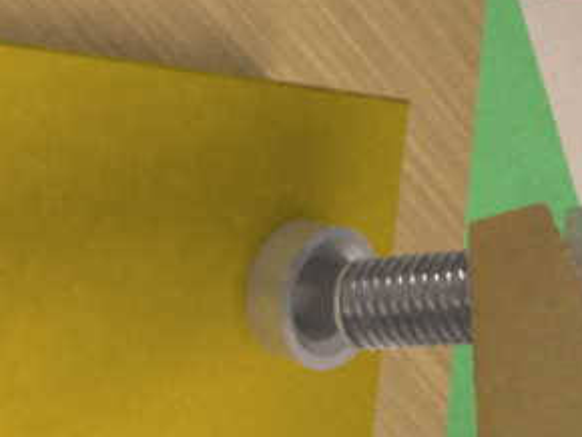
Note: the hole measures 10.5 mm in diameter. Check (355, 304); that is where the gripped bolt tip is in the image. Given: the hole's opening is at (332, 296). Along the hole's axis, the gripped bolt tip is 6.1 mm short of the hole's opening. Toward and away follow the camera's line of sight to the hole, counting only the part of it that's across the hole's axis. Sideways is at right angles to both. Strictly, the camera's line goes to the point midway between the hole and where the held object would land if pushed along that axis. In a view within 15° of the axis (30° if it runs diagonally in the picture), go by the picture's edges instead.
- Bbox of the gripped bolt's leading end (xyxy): [332, 260, 377, 349]

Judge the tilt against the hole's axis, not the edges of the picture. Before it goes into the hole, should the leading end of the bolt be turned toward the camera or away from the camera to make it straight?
away

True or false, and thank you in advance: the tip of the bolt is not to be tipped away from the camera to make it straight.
False

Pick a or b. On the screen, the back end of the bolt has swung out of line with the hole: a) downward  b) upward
b

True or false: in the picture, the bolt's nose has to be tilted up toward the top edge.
True
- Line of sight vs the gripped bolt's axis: 55.8°
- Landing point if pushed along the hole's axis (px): (321, 295)

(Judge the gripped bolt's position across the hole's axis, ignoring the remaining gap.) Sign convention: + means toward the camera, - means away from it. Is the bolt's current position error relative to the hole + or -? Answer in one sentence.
The error is +.
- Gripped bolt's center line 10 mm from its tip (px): (427, 299)
